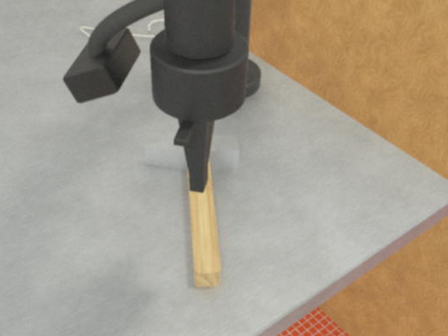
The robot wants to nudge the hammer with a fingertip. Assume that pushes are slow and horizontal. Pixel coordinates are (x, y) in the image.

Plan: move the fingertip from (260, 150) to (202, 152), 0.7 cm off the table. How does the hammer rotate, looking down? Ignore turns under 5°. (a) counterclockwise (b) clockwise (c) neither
a
